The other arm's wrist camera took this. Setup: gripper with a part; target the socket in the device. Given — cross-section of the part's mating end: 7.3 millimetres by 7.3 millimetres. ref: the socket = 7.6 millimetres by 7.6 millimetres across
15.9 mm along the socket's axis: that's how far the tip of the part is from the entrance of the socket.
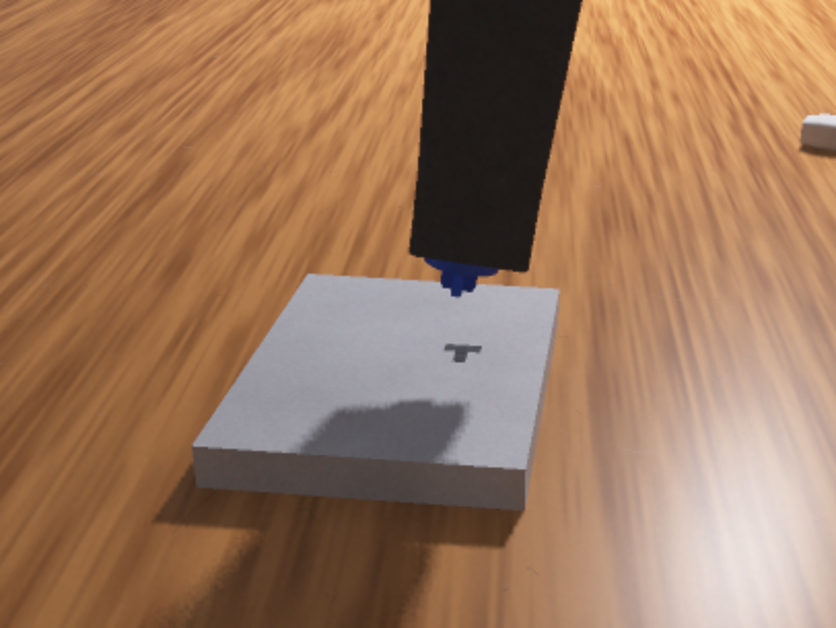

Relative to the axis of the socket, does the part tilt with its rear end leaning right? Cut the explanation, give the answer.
yes

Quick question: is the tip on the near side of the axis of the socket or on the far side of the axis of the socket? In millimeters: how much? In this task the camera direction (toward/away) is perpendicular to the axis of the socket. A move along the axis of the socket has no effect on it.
near side, 4.0 mm

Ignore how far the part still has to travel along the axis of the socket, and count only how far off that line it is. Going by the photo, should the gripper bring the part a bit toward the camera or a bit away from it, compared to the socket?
A bit away from the camera, 4.0 mm.

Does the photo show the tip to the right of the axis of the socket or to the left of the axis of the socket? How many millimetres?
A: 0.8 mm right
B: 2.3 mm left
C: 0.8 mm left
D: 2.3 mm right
C

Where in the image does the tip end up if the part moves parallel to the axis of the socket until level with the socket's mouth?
(457, 362)

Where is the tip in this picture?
(456, 291)

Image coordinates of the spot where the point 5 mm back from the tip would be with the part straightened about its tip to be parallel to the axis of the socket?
(456, 268)

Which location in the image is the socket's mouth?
(460, 353)

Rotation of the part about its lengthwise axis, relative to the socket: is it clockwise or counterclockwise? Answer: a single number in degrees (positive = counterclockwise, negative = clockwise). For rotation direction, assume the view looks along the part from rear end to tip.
5

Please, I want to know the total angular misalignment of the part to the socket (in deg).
10°
